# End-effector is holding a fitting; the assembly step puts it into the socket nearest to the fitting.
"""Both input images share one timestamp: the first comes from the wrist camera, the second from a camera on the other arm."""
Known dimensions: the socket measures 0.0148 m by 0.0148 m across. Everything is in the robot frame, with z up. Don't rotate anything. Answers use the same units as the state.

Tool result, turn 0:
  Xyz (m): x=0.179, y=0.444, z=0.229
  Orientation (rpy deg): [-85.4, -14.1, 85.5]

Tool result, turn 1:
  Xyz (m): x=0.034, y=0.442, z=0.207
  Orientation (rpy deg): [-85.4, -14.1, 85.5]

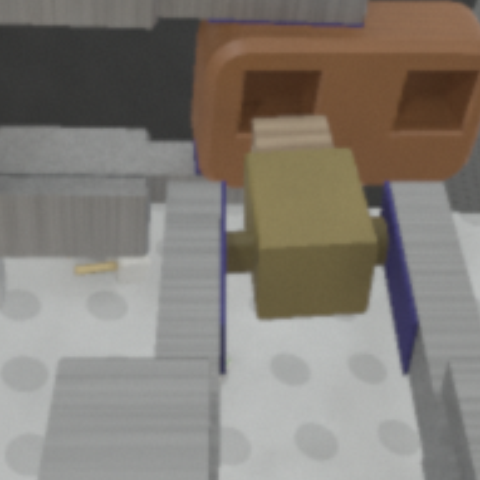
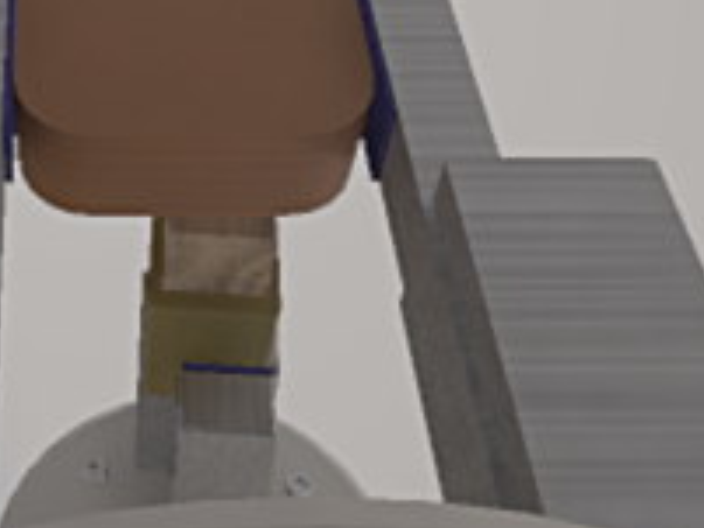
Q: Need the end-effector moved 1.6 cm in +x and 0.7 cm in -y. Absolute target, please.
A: x=0.050, y=0.435, z=0.207
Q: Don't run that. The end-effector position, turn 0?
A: x=0.179, y=0.444, z=0.229
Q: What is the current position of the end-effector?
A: x=0.034, y=0.442, z=0.207
